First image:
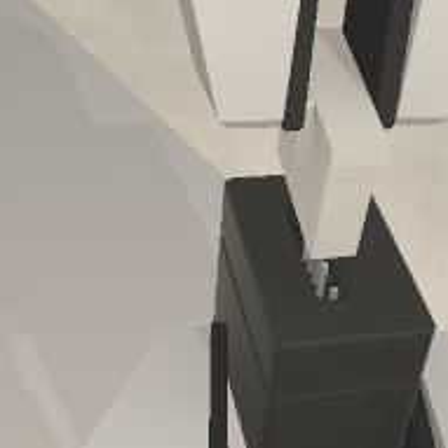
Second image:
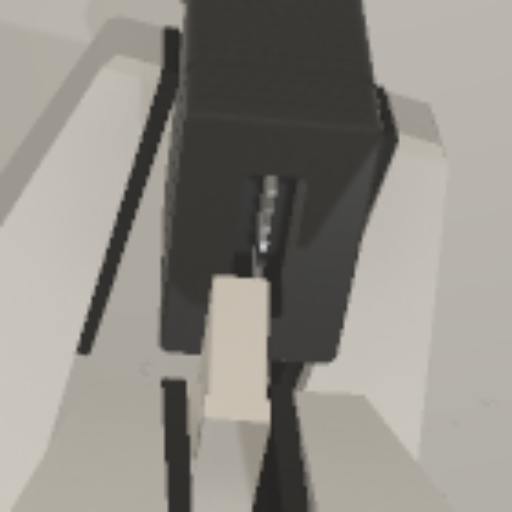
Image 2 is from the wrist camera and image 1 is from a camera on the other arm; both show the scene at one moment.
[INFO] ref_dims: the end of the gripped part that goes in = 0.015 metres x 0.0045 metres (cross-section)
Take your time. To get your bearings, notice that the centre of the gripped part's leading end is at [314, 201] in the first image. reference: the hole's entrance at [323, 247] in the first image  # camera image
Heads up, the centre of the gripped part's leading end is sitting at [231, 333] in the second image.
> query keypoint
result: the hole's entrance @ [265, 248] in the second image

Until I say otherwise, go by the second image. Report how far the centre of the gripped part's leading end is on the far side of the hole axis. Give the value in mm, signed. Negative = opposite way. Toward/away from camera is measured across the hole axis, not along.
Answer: 2
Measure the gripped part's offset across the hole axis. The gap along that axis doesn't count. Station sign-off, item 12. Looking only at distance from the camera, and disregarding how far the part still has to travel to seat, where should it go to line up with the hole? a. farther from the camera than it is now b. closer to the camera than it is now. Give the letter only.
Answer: b
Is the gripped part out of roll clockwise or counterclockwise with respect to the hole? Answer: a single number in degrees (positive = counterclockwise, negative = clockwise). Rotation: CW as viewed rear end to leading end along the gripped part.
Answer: 0
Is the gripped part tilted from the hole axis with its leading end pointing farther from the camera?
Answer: no
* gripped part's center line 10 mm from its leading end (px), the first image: [329, 125]
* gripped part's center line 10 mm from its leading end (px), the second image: [227, 431]
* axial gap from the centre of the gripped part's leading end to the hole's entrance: 8 mm
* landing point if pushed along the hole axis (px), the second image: [230, 268]
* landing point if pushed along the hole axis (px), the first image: [304, 265]
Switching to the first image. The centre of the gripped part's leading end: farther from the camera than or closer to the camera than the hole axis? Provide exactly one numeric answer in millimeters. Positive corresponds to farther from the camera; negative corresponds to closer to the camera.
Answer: -3
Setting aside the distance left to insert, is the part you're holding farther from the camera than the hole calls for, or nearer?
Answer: Nearer
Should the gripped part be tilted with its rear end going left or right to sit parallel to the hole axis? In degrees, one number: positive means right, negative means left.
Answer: -2
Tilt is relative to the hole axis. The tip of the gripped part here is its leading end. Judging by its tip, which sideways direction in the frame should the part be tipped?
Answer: Right
